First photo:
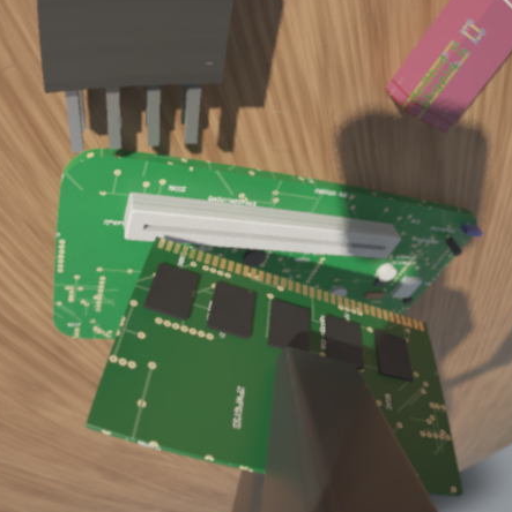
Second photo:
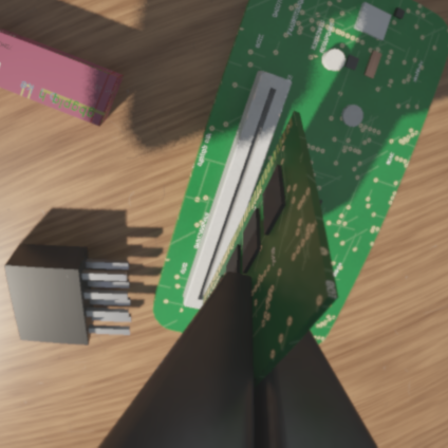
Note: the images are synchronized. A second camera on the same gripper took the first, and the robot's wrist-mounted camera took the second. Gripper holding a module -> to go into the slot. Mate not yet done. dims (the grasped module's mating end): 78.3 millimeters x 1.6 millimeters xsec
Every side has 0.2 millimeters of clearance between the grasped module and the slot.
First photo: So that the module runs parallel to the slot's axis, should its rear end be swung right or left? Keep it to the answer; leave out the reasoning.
Right
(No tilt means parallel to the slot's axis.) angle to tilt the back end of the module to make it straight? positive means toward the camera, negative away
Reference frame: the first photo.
-16°
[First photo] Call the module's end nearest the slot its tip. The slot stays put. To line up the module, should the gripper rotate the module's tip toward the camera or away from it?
Rotate the tip 16° toward the camera.
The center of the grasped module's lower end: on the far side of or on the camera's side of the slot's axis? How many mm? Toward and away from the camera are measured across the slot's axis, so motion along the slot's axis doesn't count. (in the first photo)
0.0 mm
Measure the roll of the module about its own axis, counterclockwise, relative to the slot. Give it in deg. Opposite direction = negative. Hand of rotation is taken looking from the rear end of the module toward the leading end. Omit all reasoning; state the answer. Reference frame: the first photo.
+1
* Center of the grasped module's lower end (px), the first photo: (300, 285)
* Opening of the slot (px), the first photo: (281, 238)
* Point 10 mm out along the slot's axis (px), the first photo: (292, 265)
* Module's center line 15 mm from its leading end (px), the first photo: (300, 328)
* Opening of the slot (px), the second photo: (233, 203)
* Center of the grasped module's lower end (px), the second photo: (241, 223)
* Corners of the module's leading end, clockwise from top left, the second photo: (290, 115), (296, 118), (208, 295), (204, 294)
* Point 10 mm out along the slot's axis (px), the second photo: (238, 214)
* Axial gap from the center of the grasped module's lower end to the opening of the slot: 17.1 mm
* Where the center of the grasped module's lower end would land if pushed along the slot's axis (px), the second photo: (233, 202)
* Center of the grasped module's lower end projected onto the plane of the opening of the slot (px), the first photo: (282, 238)
